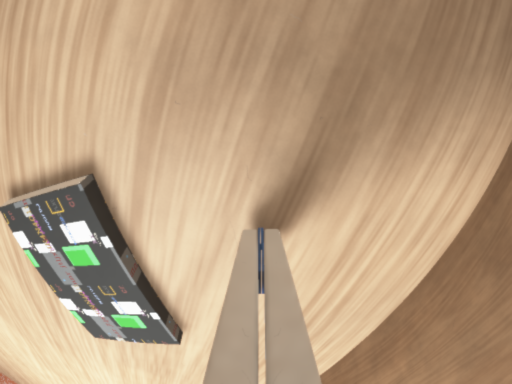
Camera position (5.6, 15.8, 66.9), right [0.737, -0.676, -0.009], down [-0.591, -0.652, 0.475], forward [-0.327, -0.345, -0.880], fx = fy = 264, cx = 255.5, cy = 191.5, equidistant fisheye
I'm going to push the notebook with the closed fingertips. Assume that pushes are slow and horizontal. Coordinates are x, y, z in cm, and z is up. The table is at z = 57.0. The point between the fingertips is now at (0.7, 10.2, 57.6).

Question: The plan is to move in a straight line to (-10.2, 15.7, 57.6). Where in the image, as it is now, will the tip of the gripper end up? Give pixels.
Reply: (73, 271)

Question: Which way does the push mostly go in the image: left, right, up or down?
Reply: left

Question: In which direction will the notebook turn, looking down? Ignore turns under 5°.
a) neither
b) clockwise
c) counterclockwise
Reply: c

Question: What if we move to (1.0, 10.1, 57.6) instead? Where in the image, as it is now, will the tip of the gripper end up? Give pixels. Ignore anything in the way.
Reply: (268, 237)
